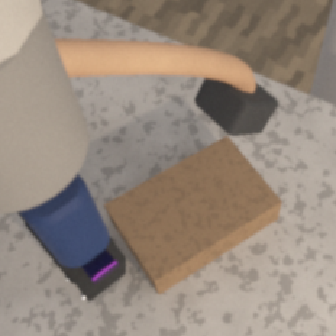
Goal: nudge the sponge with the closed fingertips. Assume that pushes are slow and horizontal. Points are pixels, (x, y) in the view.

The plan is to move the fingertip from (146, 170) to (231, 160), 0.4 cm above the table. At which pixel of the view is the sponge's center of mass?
(194, 212)

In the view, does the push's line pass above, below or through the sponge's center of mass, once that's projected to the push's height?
Above it

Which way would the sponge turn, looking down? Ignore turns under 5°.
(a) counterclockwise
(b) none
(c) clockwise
c
